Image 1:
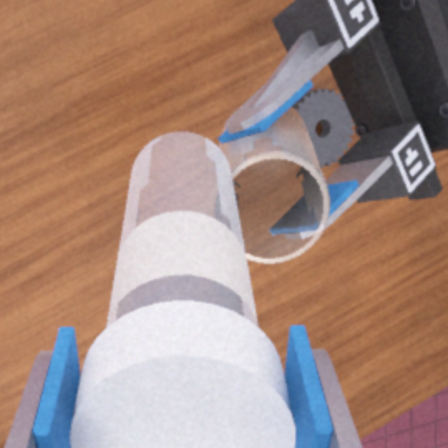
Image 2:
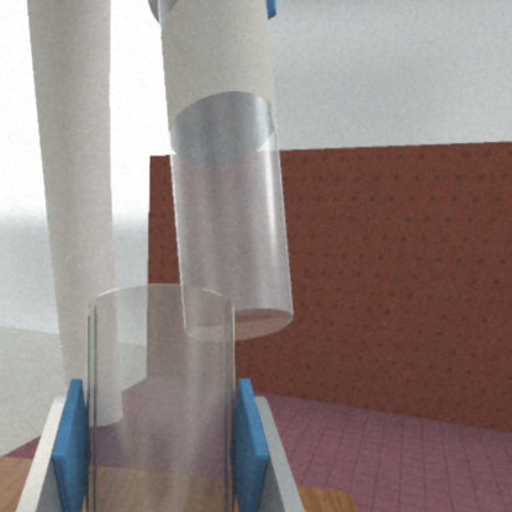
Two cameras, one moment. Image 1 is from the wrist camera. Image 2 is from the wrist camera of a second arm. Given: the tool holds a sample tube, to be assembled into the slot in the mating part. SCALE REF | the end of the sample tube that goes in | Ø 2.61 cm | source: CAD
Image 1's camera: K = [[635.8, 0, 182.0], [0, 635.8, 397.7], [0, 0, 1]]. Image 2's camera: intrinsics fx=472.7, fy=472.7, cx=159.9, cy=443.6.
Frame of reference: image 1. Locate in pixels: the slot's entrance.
(271, 211)
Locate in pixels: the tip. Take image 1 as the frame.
(181, 182)
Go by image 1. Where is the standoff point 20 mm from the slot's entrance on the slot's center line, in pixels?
(275, 240)
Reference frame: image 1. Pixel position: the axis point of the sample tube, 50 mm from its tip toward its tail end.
(181, 276)
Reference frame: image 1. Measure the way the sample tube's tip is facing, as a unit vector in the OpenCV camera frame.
[0.00, -0.64, 0.77]
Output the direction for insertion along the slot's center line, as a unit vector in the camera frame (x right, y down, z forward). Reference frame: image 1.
[0.07, -0.59, 0.80]
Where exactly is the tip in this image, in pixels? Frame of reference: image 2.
(238, 329)
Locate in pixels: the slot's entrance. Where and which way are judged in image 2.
(160, 311)
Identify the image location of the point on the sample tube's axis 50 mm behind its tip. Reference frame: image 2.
(221, 127)
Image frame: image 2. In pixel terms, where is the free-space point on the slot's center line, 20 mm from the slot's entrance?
(160, 218)
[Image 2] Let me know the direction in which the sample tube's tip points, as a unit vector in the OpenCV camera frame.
[0.08, 1.00, -0.02]
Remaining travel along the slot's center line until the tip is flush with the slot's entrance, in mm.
1.1 mm
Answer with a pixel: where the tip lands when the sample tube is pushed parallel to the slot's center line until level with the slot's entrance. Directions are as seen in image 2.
(238, 333)
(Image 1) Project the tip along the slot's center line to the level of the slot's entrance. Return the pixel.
(181, 181)
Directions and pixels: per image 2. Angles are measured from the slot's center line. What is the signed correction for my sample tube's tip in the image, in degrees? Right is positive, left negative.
-4.4°
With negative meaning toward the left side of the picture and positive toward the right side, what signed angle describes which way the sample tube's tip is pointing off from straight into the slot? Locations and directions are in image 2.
+4.4°
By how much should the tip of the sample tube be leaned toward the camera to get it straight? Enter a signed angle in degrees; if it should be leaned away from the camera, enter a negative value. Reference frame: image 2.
2.3°
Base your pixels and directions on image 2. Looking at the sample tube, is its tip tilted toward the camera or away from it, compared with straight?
away
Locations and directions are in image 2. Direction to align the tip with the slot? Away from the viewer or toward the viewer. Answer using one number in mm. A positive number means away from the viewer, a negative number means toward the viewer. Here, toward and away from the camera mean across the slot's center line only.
-18.1
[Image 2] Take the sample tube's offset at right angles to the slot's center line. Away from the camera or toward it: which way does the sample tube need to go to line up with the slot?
toward
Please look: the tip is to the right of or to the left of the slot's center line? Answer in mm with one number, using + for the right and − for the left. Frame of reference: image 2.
17.4
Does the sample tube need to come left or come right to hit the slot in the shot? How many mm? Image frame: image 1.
Right, 24.0 mm
